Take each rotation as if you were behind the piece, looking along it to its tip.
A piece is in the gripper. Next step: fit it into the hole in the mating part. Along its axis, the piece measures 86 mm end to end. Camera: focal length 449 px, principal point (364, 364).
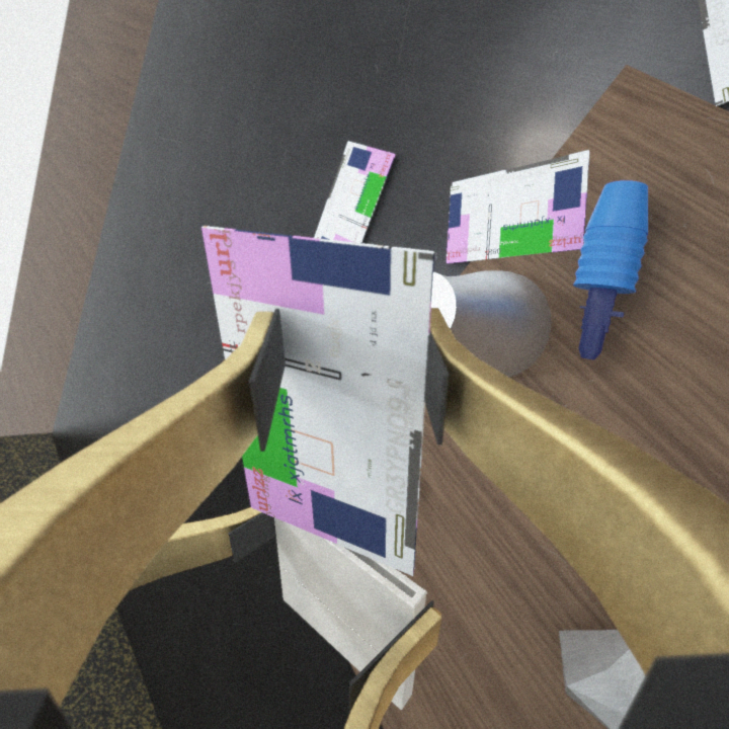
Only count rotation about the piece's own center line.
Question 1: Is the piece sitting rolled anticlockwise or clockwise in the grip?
clockwise
